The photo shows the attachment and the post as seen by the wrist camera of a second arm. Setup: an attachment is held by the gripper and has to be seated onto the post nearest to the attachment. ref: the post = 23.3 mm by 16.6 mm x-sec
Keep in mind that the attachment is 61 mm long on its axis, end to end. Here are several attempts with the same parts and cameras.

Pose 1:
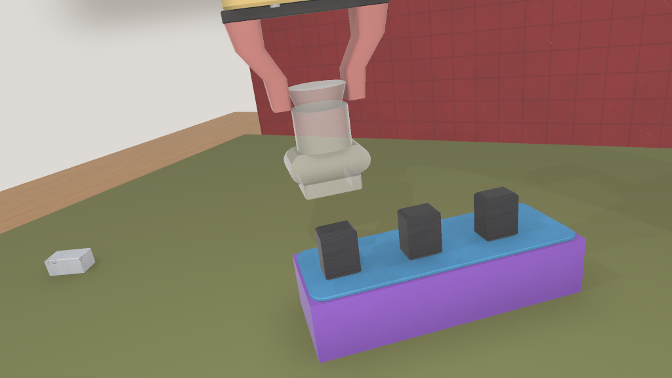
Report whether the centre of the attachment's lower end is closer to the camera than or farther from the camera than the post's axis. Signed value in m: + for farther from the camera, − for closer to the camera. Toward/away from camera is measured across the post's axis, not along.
0.000
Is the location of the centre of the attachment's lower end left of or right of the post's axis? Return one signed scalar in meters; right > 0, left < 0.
0.000
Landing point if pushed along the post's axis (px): (335, 227)
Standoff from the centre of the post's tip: 0.027 m

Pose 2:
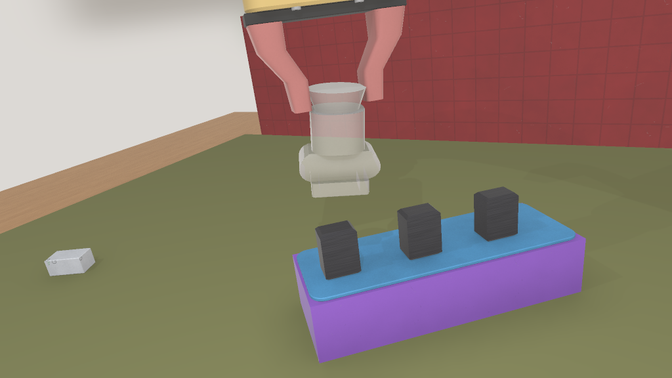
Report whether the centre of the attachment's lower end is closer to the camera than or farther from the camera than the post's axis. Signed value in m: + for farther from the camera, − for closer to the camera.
0.005
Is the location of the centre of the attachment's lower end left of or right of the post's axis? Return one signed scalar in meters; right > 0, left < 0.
0.006
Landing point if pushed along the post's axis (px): (343, 222)
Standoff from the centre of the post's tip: 0.025 m

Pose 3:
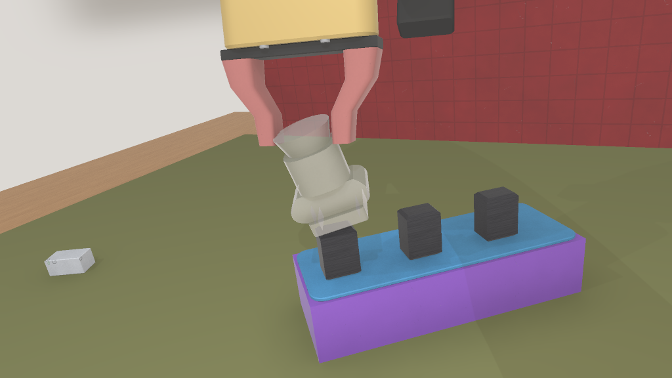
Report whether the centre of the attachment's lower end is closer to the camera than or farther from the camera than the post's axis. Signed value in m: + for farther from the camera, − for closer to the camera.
-0.005
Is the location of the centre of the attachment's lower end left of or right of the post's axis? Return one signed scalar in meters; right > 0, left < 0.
0.005
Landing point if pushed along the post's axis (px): (343, 230)
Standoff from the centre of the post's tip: 0.009 m

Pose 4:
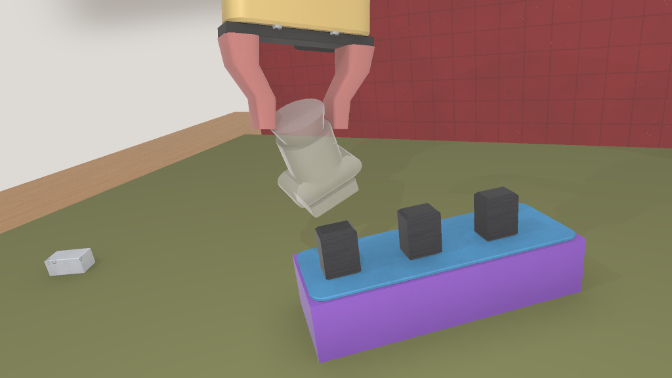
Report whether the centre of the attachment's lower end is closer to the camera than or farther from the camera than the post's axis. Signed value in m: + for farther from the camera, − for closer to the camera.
0.015
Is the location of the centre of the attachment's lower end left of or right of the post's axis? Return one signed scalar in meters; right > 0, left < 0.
-0.002
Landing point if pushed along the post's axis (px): (330, 218)
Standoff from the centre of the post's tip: 0.017 m

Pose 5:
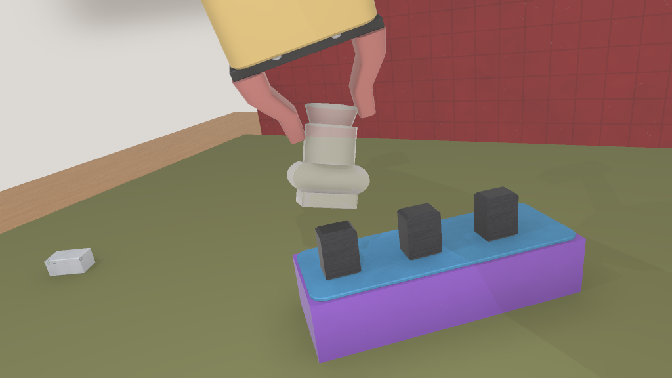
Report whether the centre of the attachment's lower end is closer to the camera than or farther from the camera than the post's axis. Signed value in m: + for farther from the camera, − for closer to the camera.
0.005
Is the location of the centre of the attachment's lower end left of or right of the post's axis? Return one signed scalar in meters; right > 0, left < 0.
-0.004
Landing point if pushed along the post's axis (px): (328, 224)
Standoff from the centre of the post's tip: 0.014 m

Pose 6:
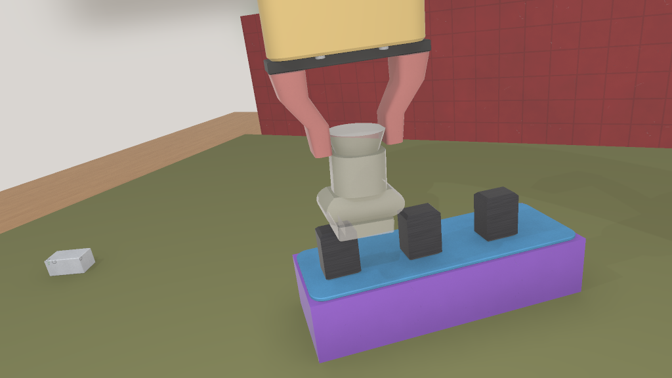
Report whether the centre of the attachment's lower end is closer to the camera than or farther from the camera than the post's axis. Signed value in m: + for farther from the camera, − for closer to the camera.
-0.007
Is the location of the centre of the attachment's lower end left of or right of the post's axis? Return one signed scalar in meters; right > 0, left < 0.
0.016
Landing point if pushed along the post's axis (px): (361, 229)
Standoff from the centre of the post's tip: 0.001 m

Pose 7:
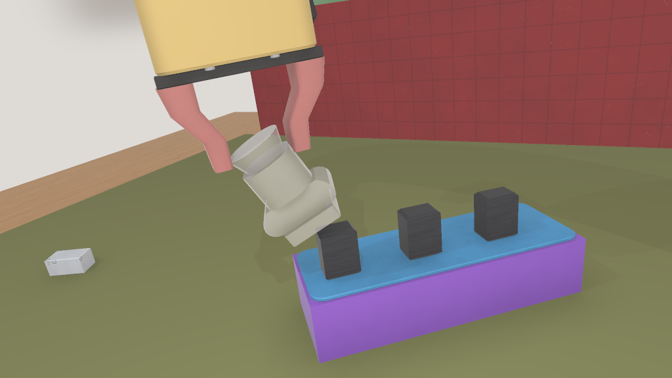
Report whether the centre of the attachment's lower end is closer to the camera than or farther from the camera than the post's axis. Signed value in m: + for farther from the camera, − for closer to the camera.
-0.006
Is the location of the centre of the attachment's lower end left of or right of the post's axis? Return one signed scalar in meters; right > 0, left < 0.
-0.011
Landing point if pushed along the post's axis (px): (317, 234)
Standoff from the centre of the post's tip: 0.009 m
